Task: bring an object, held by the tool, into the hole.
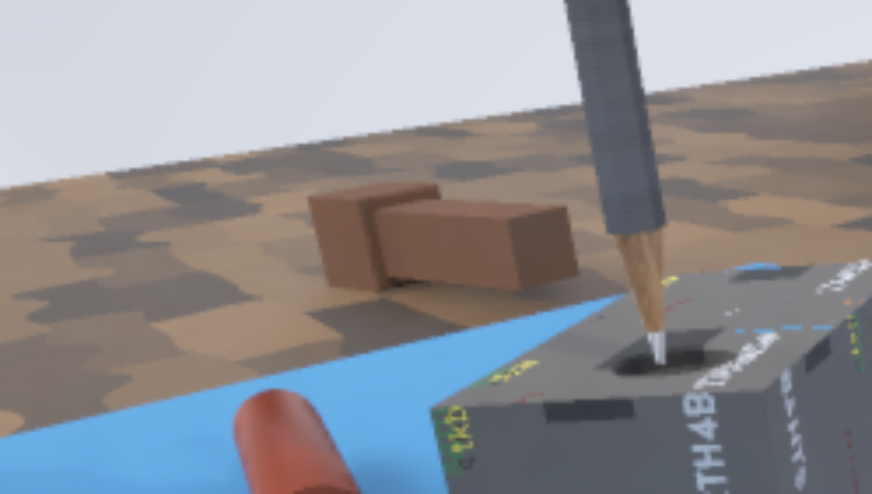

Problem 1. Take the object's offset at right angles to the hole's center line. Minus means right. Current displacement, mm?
1.8 mm
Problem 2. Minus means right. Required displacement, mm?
-1.8 mm
